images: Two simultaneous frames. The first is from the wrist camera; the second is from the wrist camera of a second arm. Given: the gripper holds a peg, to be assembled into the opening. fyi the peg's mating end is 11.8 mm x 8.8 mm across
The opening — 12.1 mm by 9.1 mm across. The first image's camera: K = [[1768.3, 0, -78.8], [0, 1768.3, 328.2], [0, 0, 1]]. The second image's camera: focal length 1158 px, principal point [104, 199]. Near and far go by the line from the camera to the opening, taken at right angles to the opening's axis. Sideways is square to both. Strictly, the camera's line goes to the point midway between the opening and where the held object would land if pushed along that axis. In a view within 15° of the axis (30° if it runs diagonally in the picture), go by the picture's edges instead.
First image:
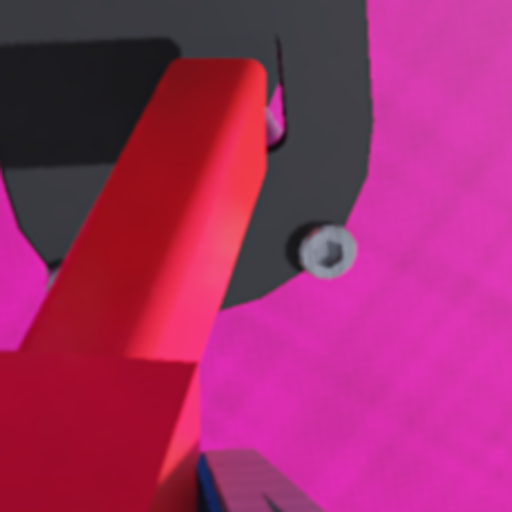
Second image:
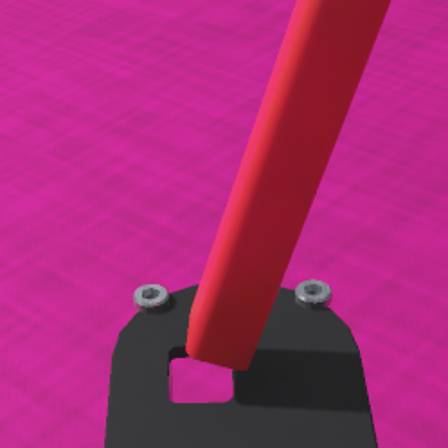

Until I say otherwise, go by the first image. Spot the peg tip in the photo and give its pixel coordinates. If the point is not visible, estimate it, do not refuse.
[216, 119]
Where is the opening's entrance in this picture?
[235, 96]
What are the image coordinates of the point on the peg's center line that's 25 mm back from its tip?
[170, 227]
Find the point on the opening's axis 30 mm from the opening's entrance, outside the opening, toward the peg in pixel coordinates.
[299, 206]
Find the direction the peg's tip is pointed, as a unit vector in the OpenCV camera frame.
[0.29, -0.44, 0.85]
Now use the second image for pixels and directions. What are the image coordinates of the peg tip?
[218, 340]
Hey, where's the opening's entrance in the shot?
[200, 373]
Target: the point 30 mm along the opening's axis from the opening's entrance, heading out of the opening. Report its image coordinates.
[192, 193]
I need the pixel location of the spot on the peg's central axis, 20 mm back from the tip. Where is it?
[260, 224]
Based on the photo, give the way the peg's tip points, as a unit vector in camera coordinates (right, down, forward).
[-0.22, 0.82, 0.53]
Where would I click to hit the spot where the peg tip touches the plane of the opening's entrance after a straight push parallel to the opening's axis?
[219, 373]
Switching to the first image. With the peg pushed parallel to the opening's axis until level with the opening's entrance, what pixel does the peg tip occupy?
[206, 100]
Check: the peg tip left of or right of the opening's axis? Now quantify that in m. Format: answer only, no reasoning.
0.0025 m left
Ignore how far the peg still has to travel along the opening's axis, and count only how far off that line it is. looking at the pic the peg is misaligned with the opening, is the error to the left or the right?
to the left
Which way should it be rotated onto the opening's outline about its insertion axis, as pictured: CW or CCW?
CCW
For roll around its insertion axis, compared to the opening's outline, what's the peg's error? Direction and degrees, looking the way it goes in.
Clockwise 5°
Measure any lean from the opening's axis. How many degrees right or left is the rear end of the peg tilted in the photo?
16° left.
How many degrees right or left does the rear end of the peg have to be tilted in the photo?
16° right.
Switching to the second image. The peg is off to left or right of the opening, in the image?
Right
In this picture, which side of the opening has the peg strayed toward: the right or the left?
It has strayed toward the right.
